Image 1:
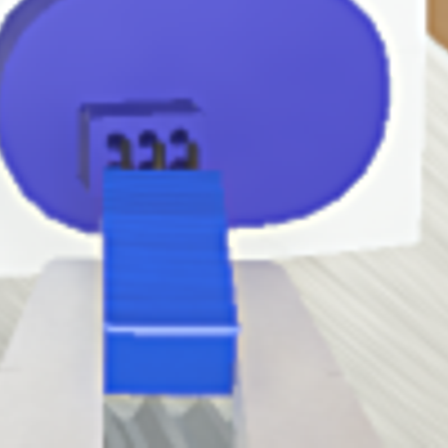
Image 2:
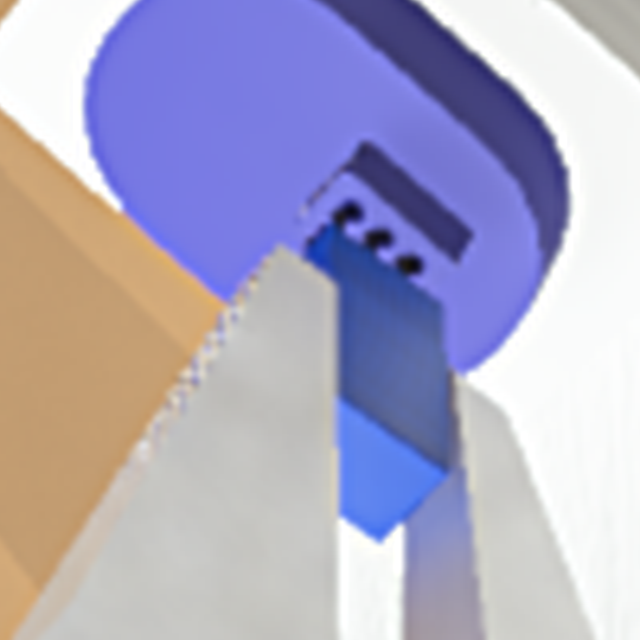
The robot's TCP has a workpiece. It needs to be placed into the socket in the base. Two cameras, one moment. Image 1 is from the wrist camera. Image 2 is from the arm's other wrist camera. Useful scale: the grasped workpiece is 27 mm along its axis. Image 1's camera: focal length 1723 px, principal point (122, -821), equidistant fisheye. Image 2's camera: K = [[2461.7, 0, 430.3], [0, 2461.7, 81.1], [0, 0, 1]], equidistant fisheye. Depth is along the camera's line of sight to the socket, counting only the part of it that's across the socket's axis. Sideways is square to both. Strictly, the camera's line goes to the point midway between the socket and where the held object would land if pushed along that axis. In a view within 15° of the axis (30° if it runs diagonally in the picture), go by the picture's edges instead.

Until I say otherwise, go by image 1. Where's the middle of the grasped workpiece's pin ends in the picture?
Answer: (158, 158)

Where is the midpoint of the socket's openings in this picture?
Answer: (147, 155)

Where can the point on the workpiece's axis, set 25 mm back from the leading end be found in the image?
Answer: (168, 344)

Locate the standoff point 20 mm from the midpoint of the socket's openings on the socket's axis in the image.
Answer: (211, 233)

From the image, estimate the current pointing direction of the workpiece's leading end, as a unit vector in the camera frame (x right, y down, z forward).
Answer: [-0.01, 0.02, 1.00]

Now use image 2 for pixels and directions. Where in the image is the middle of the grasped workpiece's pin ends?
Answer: (357, 252)

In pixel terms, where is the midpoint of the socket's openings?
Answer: (369, 250)

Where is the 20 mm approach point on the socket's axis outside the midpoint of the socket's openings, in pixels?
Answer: (261, 415)

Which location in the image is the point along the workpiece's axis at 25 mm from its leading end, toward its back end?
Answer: (353, 446)

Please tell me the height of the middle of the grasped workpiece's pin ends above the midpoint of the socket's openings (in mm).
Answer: 1.1 mm

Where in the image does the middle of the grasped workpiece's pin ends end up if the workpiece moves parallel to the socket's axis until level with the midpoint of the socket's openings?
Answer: (362, 244)

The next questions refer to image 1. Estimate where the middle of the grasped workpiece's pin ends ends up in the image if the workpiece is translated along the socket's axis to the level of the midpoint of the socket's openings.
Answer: (155, 154)

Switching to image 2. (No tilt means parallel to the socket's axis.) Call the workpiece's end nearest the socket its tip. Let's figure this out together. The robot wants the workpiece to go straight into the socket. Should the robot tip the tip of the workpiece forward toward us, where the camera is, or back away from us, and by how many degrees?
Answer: Forward toward us, 12.9 degrees.

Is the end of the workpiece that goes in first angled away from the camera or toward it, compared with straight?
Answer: away

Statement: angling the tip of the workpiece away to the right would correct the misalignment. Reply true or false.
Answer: true

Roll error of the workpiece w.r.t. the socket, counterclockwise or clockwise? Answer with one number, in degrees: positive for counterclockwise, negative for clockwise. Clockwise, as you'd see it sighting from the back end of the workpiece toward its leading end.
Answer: 0.0

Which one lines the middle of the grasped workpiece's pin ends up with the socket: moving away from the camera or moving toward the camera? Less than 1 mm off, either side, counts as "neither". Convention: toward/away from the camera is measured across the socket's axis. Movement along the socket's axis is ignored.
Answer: neither

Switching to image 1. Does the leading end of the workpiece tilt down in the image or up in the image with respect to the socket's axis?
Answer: Up

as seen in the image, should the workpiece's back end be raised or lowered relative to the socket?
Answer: it should be raised.
